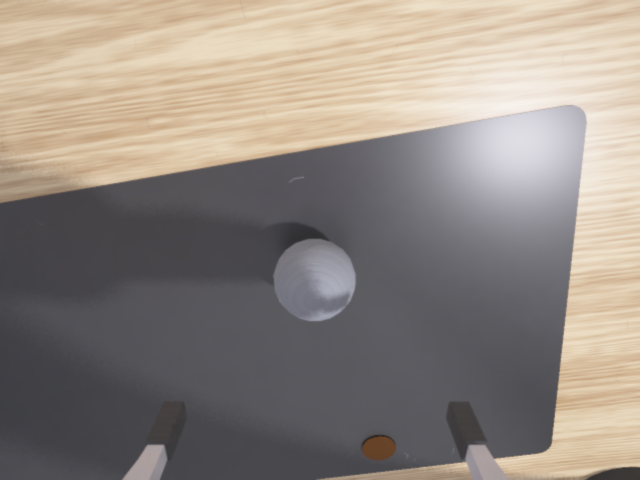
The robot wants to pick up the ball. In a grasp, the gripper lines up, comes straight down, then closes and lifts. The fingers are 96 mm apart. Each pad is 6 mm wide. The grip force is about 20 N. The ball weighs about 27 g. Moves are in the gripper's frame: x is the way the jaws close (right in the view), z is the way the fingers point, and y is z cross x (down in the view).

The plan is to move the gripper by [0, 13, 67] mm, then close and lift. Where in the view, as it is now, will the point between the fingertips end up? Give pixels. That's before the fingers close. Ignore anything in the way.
[316, 326]

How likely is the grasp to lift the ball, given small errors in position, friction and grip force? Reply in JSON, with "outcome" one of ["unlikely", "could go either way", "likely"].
{"outcome": "unlikely"}
